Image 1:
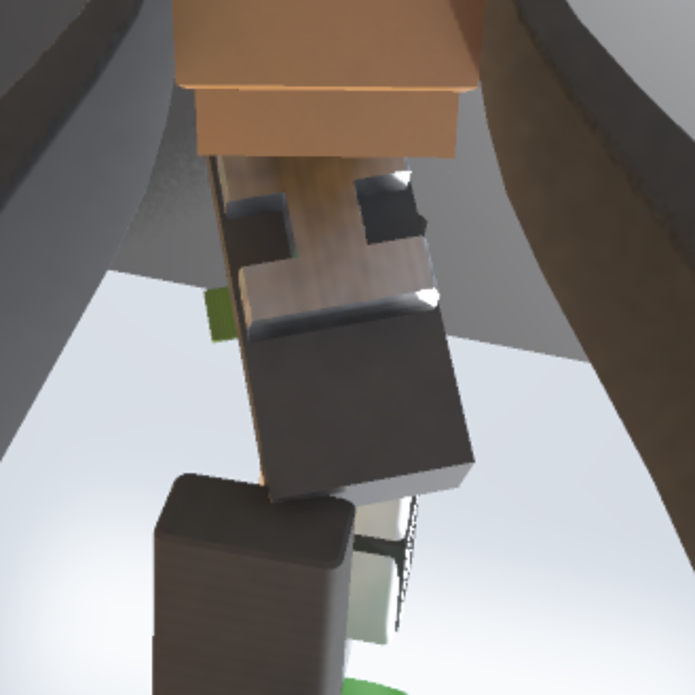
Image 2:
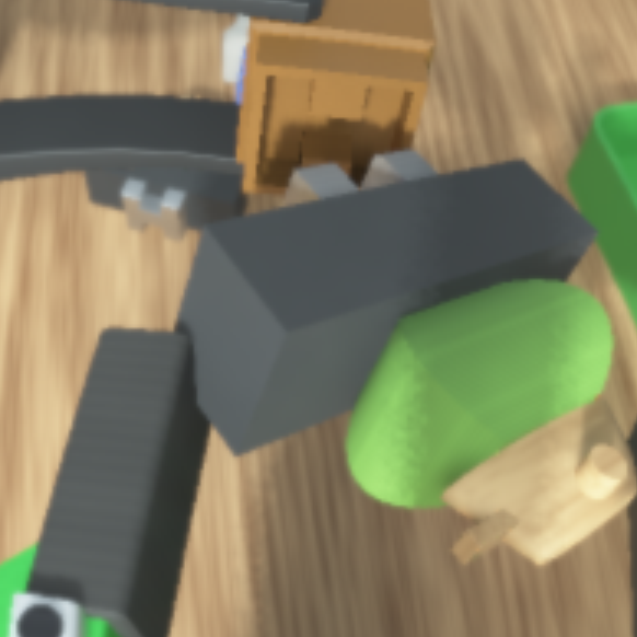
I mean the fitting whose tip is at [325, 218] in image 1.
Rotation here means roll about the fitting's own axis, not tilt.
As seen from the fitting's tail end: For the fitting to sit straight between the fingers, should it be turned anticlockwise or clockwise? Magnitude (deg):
26.4° anticlockwise
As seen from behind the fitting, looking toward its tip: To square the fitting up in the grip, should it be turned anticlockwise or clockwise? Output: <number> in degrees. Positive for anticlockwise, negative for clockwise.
26.4
